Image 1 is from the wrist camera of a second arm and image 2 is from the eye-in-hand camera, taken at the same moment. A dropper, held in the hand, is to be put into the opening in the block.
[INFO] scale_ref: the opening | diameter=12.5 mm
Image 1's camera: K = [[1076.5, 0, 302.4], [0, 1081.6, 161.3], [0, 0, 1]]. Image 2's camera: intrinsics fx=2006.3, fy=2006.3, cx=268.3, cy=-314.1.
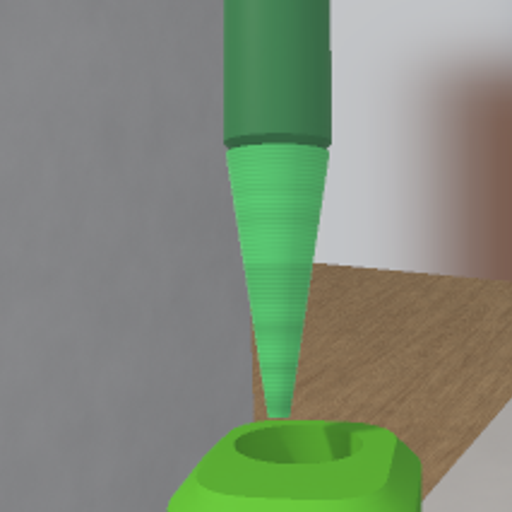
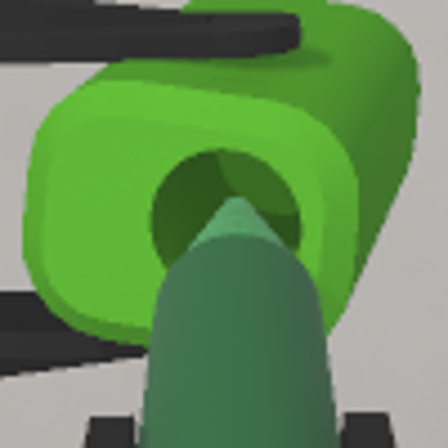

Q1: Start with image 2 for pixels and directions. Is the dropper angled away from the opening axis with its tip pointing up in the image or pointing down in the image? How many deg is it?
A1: down, 1°

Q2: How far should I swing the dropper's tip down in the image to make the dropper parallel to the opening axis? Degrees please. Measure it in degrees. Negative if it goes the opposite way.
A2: -1

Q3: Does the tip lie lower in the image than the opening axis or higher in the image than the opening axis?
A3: higher

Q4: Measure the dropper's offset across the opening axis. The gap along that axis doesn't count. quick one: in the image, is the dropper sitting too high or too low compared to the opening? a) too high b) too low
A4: a

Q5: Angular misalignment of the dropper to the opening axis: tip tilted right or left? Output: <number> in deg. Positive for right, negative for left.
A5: -12

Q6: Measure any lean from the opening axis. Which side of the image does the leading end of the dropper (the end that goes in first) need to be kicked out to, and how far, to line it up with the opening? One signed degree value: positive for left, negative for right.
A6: -12°

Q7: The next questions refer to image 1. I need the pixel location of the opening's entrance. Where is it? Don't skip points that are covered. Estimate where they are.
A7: (298, 443)

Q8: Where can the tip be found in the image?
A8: (278, 417)

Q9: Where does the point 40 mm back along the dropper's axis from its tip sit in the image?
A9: (277, 19)

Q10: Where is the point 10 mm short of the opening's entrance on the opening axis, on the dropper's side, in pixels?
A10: (297, 339)

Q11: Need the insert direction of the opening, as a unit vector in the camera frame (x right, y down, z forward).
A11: [0.01, 1.00, 0.04]

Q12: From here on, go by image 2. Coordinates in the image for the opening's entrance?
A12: (225, 225)

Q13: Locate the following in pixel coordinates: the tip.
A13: (236, 209)

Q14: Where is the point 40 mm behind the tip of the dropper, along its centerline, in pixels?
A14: (238, 387)

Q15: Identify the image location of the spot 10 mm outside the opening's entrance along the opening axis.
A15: (198, 262)

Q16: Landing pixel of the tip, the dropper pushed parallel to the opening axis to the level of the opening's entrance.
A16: (242, 202)

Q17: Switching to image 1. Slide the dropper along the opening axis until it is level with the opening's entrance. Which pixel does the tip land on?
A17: (279, 438)
